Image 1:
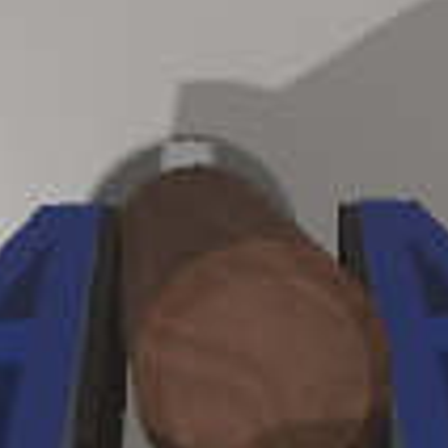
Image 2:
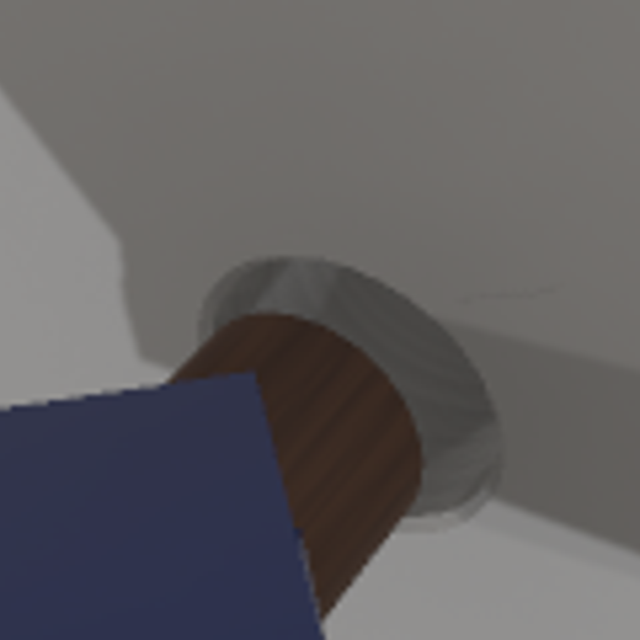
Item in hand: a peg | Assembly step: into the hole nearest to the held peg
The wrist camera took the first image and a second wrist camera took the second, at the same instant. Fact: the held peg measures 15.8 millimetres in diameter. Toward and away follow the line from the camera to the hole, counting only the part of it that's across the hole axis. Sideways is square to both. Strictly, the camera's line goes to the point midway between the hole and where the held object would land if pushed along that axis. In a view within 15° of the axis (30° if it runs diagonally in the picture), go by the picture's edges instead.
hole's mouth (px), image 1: (187, 249)
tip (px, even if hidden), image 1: (195, 248)
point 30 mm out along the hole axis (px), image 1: (176, 312)
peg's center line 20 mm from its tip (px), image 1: (217, 288)
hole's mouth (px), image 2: (345, 397)
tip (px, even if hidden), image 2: (319, 410)
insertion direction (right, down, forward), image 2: [0.48, -0.47, 0.74]
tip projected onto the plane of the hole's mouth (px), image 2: (338, 385)
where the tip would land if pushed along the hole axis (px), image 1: (196, 244)

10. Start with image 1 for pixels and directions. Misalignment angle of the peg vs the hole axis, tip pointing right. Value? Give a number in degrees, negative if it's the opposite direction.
-6

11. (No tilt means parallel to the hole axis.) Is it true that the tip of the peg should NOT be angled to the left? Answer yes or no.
yes
